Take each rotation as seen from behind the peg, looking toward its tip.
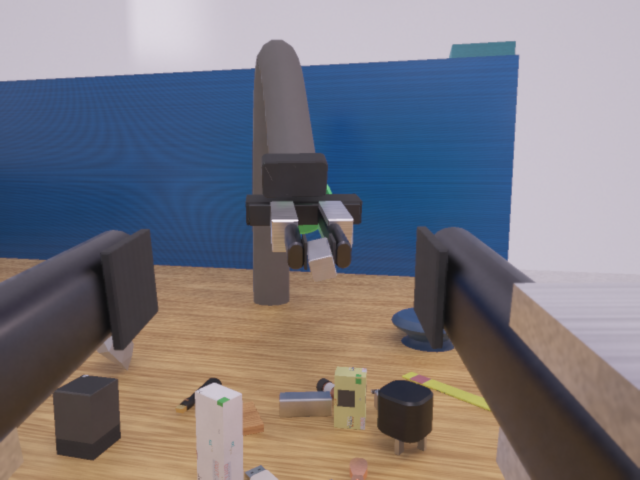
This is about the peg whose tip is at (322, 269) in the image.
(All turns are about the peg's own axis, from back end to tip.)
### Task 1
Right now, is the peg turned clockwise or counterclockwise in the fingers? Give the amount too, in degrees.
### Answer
clockwise, 13.9°
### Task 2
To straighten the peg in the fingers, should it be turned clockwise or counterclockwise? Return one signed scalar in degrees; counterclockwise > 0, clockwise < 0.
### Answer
13.9
